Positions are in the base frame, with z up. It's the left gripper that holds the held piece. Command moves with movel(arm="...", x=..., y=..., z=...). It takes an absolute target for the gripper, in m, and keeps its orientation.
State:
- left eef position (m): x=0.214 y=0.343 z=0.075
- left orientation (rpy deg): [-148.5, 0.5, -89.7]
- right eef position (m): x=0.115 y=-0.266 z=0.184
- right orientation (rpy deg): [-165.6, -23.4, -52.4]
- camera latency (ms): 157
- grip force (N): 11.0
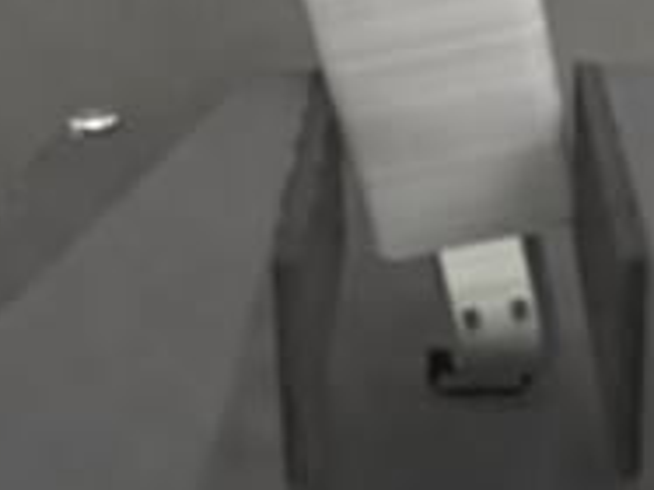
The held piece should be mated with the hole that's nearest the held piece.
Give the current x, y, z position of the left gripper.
x=0.214 y=0.343 z=0.075
